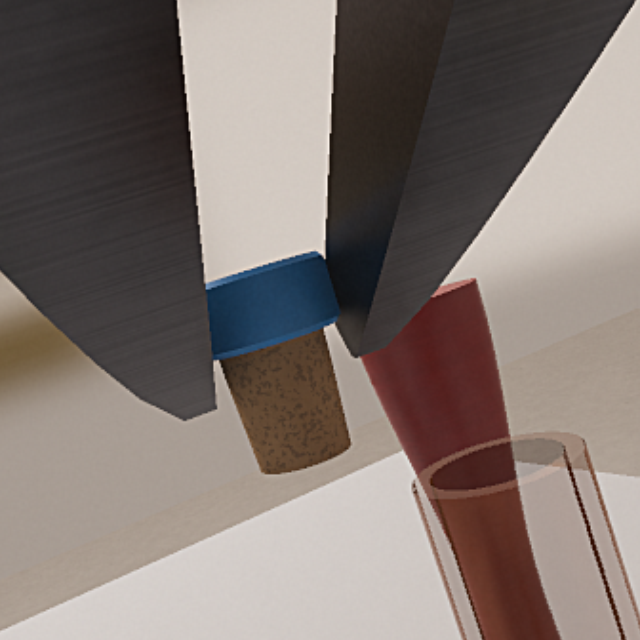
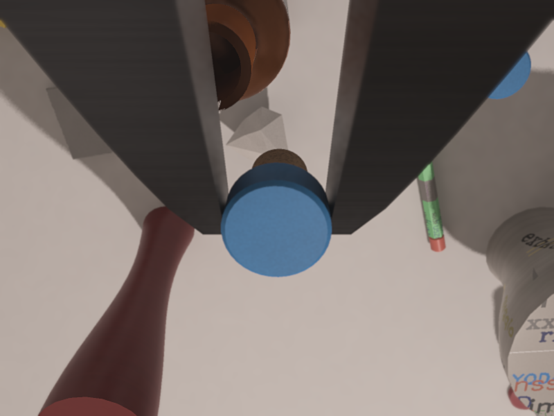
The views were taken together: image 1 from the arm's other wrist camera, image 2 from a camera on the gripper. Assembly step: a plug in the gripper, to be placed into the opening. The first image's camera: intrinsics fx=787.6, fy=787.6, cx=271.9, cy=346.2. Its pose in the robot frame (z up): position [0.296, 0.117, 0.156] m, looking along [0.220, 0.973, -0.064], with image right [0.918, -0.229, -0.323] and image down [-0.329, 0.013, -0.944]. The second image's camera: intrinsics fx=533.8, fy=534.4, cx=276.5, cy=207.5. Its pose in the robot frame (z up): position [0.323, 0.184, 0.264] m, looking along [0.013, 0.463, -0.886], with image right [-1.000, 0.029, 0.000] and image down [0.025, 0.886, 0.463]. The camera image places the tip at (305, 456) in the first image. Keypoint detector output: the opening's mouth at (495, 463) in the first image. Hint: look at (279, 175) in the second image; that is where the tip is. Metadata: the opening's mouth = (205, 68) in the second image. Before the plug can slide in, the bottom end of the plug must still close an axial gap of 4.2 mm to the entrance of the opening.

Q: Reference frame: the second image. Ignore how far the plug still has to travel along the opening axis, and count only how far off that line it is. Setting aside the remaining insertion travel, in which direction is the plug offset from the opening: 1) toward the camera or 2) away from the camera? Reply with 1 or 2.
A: 2

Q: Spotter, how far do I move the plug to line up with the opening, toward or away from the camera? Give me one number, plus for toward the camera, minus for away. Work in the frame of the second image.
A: +24.4 mm

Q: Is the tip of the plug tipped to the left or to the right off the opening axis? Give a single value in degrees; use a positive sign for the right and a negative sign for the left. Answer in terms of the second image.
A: 2

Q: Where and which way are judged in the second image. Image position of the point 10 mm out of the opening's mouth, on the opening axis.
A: (200, 77)

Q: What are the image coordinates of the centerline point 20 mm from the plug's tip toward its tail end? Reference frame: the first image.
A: (270, 343)

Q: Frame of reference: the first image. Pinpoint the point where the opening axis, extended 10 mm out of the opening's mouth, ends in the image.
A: (473, 394)

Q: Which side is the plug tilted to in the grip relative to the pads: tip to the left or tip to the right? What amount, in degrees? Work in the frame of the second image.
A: 2° right

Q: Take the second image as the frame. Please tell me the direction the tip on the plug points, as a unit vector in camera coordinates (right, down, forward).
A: [0.03, -0.45, 0.89]

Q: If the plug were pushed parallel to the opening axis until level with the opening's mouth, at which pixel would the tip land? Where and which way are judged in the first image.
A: (314, 480)

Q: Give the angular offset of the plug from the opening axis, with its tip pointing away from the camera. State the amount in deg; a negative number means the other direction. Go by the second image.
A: 1

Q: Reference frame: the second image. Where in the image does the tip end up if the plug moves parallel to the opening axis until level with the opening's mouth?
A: (279, 169)

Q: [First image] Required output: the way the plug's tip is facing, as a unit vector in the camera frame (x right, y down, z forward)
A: [0.30, 0.95, 0.07]

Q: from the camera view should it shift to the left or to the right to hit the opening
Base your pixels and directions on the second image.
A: to the left

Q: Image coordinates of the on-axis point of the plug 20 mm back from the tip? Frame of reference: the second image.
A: (277, 208)
